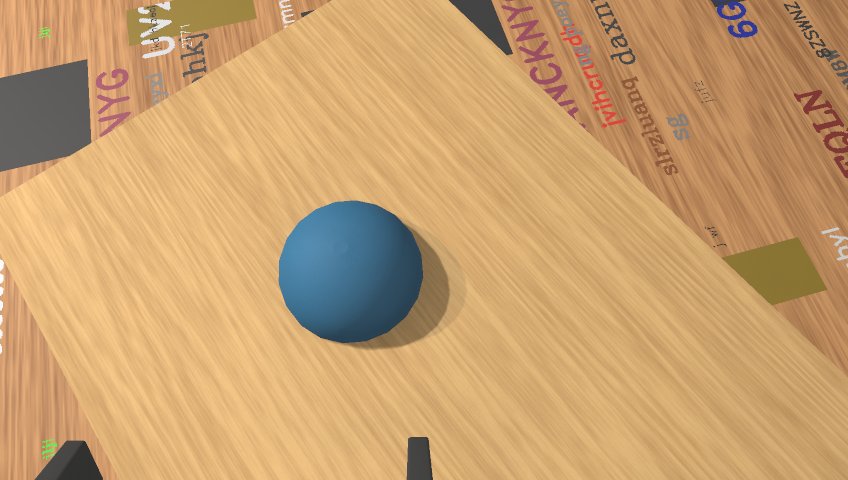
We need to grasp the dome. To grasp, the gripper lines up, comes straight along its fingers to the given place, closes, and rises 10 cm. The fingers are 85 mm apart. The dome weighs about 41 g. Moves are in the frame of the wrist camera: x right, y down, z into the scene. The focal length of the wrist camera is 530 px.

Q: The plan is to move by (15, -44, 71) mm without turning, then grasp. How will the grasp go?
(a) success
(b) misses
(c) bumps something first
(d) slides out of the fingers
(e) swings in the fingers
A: d
